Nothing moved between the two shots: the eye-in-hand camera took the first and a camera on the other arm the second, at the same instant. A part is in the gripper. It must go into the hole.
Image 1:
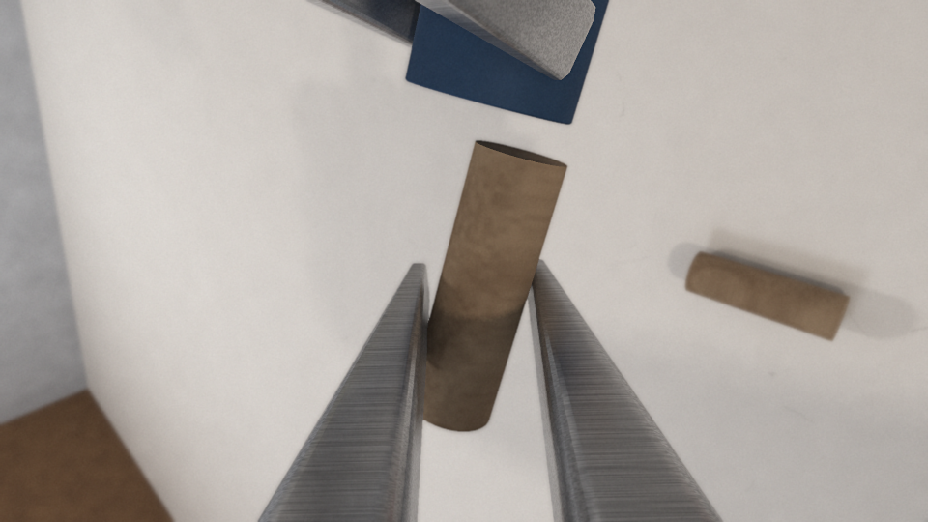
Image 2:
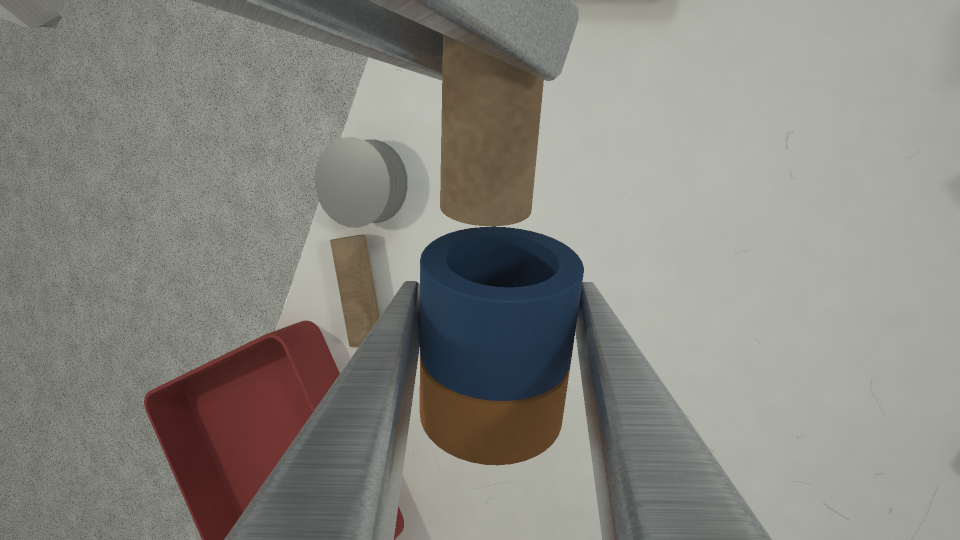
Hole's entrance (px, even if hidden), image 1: [488, 102]
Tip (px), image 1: [521, 153]
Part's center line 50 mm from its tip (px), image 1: [464, 354]
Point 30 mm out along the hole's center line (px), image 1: [454, 234]
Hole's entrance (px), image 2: [502, 259]
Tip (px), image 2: [485, 207]
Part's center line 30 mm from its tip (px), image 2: [493, 72]
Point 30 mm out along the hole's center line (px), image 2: [511, 125]
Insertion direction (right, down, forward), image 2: [-0.05, 0.88, 0.47]
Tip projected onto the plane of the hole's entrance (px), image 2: [483, 241]
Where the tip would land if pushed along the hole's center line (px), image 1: [532, 114]
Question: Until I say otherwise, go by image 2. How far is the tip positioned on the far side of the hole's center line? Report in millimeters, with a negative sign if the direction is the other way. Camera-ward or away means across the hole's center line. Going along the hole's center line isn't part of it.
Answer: 9
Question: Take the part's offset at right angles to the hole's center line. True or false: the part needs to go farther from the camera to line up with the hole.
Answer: False
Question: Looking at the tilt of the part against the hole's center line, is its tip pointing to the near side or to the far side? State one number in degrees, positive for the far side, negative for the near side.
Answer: 0
